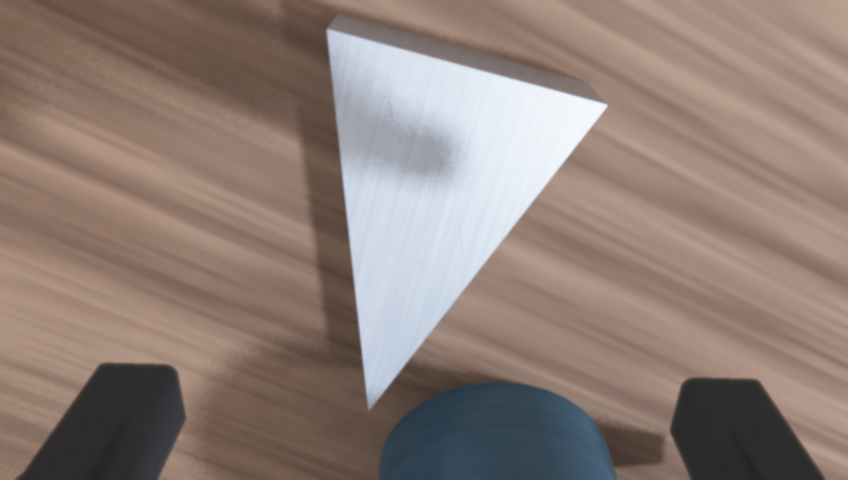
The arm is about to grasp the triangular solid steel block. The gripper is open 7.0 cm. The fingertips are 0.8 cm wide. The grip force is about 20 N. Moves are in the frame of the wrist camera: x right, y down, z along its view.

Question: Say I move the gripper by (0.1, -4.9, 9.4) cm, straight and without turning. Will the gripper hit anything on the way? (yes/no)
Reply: yes

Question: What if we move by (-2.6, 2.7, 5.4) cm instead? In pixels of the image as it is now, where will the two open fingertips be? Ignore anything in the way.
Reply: (152, 460) and (465, 468)

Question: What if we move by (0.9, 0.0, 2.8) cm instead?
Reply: (289, 358) and (667, 368)

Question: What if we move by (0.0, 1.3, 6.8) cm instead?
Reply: (283, 384) and (570, 392)

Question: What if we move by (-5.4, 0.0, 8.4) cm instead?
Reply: (94, 321) and (355, 328)

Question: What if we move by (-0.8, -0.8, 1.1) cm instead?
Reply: (159, 326) and (601, 337)

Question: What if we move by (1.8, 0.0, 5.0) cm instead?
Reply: (348, 340) and (671, 349)
